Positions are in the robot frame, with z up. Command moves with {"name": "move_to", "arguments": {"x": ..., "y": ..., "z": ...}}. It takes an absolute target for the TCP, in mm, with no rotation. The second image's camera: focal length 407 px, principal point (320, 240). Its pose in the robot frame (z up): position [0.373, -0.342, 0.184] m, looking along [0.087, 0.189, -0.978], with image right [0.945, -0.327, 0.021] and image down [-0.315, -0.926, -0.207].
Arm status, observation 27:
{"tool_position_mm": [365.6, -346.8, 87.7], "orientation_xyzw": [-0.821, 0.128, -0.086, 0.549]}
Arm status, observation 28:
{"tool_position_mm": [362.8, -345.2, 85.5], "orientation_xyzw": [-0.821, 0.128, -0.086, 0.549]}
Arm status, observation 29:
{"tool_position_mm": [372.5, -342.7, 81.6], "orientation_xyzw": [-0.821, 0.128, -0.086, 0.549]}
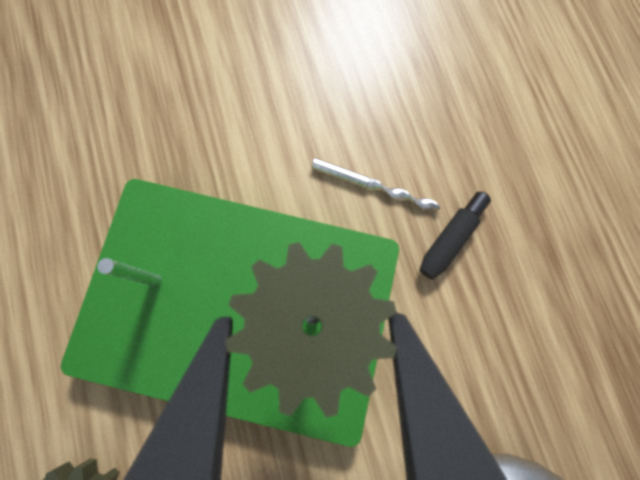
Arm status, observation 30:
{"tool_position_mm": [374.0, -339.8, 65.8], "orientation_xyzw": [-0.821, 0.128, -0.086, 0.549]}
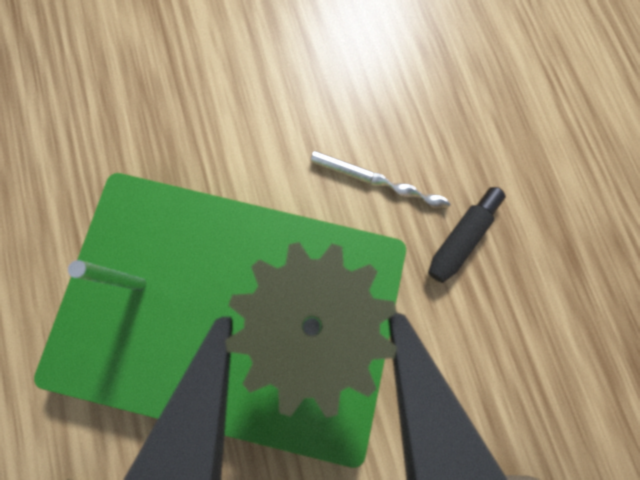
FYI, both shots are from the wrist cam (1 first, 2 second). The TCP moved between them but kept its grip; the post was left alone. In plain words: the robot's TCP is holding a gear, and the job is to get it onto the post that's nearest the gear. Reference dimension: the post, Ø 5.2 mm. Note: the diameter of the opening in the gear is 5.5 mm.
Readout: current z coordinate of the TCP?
65.8
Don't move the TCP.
{"name": "move_to", "arguments": {"x": 374.0, "y": -339.8, "z": 65.8}}
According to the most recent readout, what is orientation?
[-0.821, 0.128, -0.086, 0.549]
